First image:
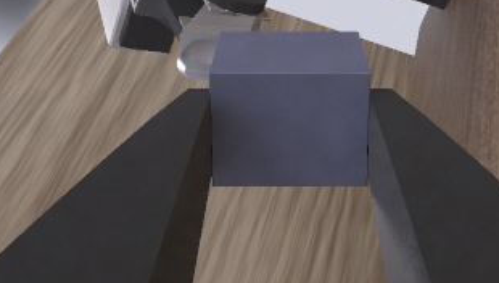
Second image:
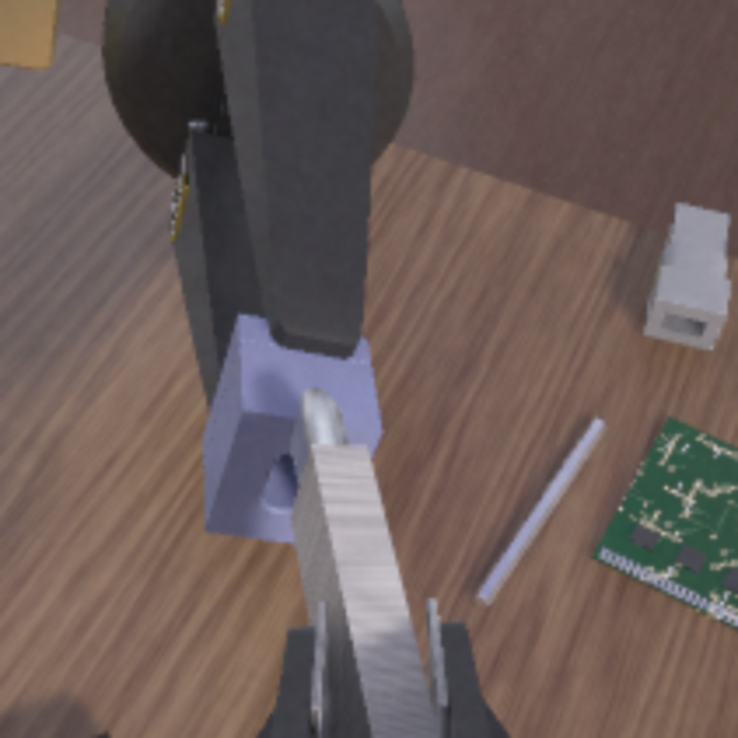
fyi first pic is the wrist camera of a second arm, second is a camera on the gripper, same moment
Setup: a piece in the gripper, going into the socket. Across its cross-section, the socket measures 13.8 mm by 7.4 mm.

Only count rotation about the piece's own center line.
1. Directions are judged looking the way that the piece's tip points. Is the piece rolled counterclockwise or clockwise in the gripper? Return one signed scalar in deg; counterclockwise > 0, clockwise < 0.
-14.9
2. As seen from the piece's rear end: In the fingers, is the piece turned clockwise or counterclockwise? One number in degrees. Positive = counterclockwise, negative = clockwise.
-14.9
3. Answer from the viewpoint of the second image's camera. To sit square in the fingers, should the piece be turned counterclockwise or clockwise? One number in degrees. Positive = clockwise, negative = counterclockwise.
-14.9
